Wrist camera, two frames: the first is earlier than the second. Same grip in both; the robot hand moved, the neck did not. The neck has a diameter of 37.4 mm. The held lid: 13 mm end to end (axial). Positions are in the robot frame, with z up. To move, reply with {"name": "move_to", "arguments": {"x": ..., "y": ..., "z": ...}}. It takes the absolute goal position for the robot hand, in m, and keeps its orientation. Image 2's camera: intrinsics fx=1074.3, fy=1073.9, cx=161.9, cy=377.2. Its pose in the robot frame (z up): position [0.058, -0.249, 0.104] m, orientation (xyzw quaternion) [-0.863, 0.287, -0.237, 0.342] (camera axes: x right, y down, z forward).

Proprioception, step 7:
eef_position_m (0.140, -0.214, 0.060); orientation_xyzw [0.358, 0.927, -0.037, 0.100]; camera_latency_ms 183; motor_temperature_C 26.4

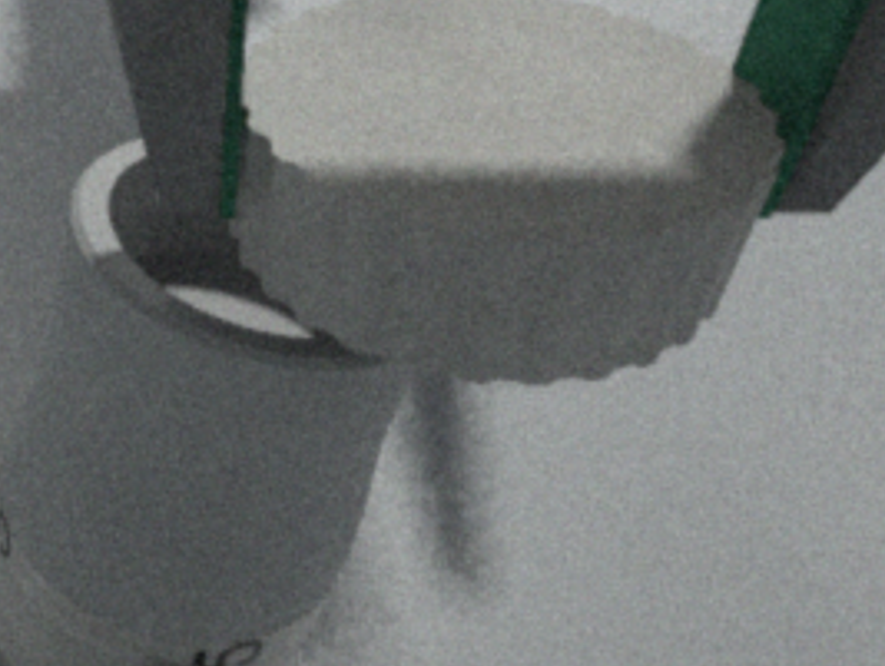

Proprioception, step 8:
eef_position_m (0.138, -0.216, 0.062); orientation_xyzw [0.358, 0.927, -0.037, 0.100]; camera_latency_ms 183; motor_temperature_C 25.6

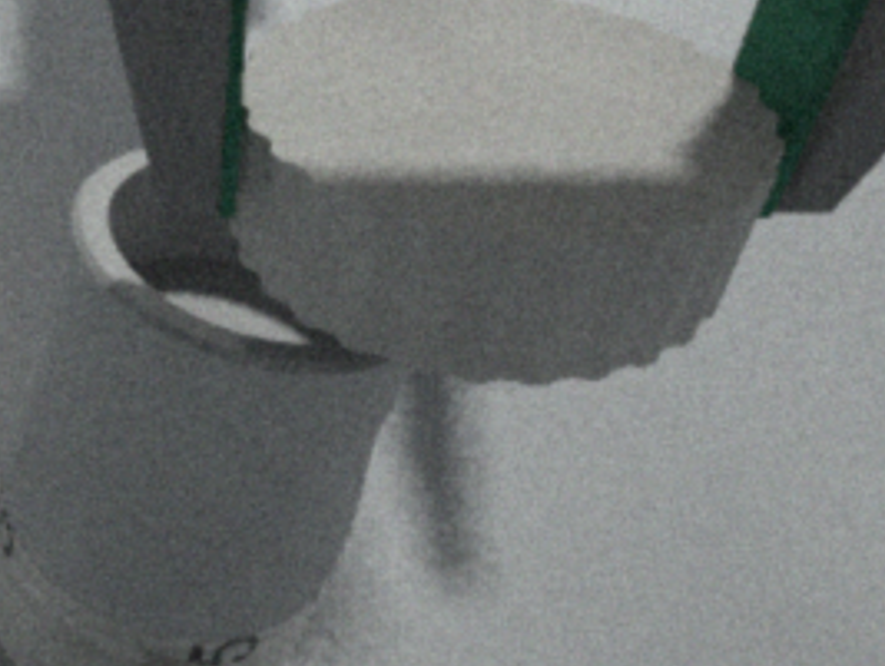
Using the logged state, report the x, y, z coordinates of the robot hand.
(0.138, -0.216, 0.062)
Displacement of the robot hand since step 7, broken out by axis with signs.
(-0.002, -0.002, 0.002)
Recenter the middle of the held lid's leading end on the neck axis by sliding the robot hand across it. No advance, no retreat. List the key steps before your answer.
Now at (0.138, -0.216, 0.062)
Move by (-0.005, 0.017, 0.000)
x: 0.138 - 0.005 = 0.133
y: -0.216 + 0.017 = -0.199
z: 0.062 + 0.000 = 0.062
Answer: {"name": "move_to", "arguments": {"x": 0.133, "y": -0.199, "z": 0.062}}
